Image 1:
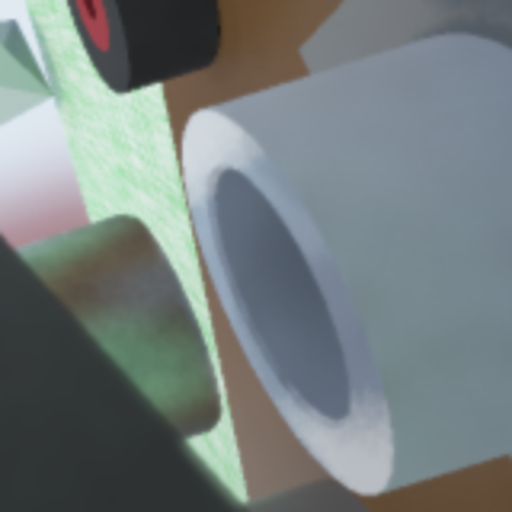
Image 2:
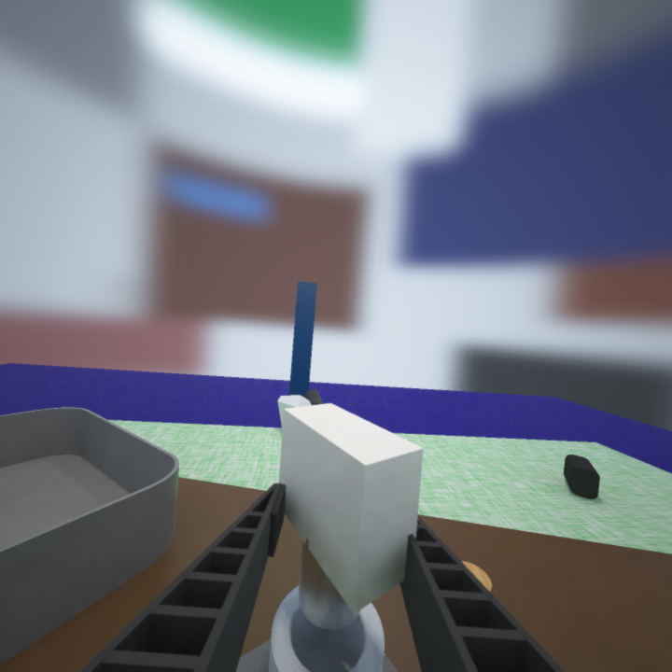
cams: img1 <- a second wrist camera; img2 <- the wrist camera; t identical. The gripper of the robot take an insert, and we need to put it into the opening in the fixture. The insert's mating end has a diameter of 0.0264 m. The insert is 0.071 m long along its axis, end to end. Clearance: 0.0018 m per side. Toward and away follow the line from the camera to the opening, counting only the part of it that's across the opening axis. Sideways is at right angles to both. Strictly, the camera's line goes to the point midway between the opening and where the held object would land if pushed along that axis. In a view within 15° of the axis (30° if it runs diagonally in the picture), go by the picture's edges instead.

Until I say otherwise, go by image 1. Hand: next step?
It's lined up and straight, so guide it straight in.
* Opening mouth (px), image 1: (270, 291)
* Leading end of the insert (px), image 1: (170, 316)
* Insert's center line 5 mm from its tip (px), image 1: (131, 328)
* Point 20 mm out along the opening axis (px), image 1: (110, 342)
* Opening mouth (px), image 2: (328, 628)
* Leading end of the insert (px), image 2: (330, 596)
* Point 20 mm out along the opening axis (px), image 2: (332, 580)
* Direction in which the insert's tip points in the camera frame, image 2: [-0.07, 1.00, 0.03]
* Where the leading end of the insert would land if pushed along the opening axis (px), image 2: (328, 624)
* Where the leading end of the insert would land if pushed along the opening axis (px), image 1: (264, 286)
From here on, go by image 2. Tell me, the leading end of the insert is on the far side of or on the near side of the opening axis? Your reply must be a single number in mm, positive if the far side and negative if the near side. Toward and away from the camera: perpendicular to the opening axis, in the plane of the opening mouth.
1.4
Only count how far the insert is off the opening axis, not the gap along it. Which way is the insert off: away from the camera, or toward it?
away
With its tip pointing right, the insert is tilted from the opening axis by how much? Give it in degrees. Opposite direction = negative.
0.4
